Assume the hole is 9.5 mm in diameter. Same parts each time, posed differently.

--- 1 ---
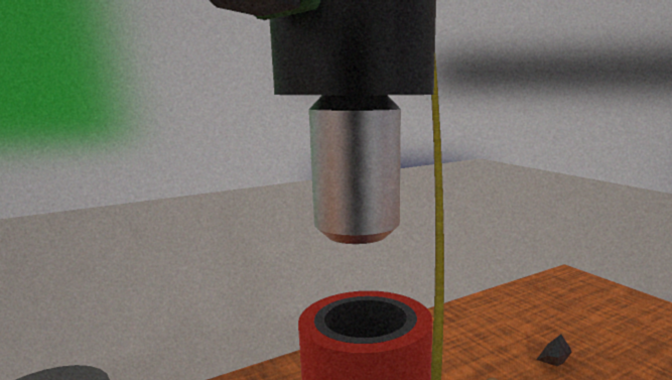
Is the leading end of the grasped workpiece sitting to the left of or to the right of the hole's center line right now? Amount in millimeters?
Left, 0.7 mm

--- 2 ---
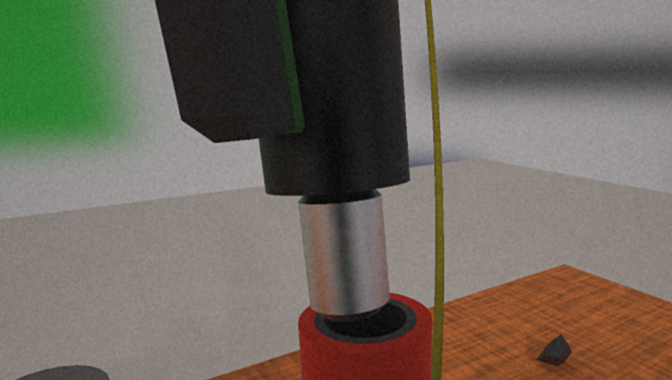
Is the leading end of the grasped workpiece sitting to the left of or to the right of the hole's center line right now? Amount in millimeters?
Left, 1.6 mm
